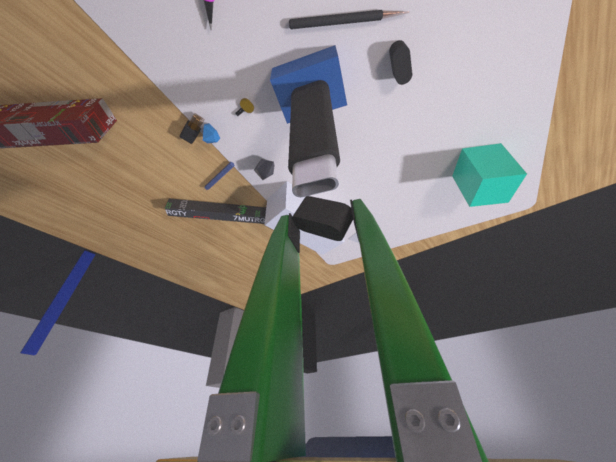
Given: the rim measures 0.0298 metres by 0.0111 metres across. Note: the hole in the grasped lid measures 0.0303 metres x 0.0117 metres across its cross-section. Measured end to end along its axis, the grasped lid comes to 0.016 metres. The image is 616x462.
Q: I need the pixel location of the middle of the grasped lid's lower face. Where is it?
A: (328, 207)

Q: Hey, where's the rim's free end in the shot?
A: (315, 187)

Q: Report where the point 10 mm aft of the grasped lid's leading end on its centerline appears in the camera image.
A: (321, 220)

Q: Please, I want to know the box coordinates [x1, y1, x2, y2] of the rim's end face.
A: [292, 177, 338, 197]

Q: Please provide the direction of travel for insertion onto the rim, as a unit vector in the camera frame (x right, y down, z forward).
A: [-0.01, -0.78, 0.63]

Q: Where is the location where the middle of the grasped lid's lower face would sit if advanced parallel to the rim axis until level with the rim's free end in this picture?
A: (326, 188)

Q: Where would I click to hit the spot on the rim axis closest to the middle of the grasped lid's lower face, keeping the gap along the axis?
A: (316, 206)

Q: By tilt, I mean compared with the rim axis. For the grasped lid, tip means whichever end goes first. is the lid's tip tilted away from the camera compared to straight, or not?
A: no

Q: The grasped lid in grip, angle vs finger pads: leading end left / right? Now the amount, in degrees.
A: 31 degrees right

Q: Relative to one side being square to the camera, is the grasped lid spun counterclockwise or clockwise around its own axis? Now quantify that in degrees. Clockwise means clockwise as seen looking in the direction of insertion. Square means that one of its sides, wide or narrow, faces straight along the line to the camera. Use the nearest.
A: 32 degrees counterclockwise

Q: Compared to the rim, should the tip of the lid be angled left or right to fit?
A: Left.
